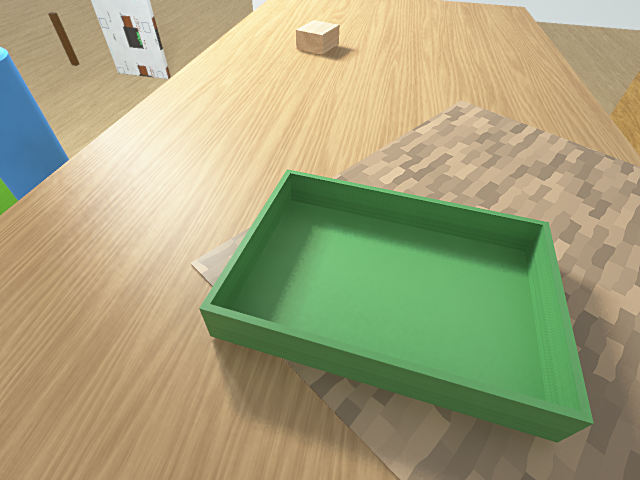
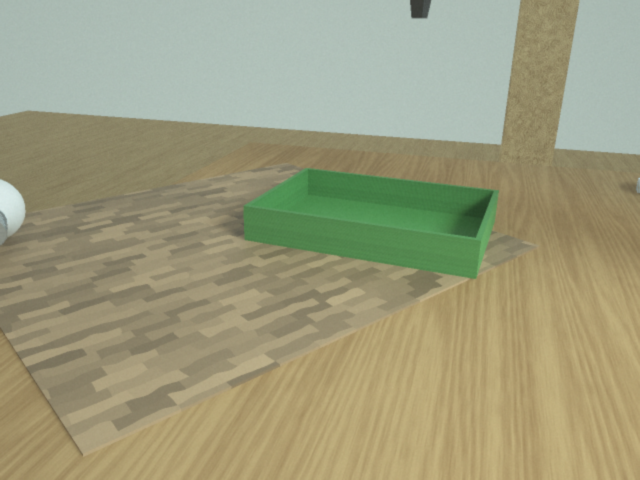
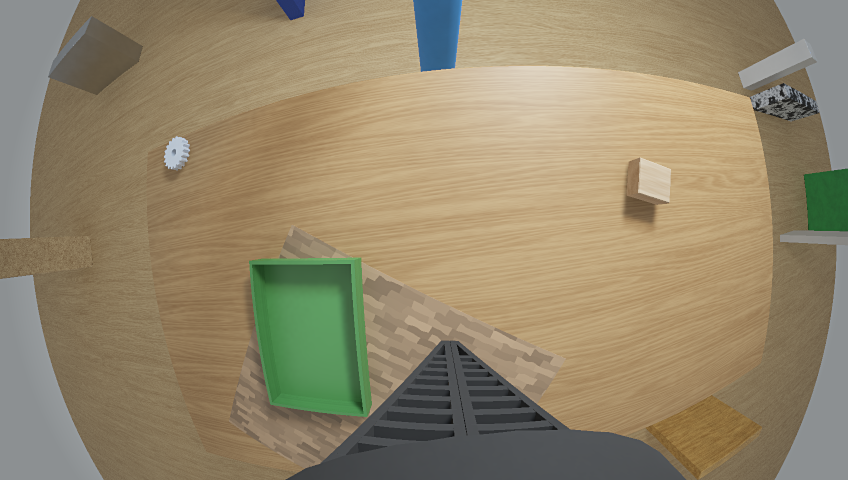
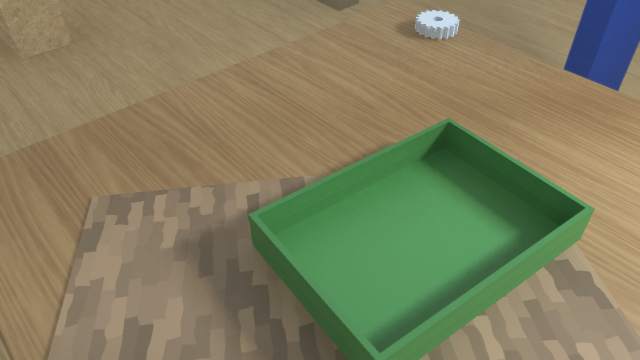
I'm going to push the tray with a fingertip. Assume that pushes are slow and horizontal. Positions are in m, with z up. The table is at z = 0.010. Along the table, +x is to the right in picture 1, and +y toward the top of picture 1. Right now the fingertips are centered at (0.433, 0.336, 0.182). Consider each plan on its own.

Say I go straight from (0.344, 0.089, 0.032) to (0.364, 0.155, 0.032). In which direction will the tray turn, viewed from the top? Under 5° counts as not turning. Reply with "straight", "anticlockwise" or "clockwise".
clockwise

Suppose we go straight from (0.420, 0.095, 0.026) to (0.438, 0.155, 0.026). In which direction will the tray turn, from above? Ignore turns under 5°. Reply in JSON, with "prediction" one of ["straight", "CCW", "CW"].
{"prediction": "straight"}

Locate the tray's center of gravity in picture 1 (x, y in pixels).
(390, 281)
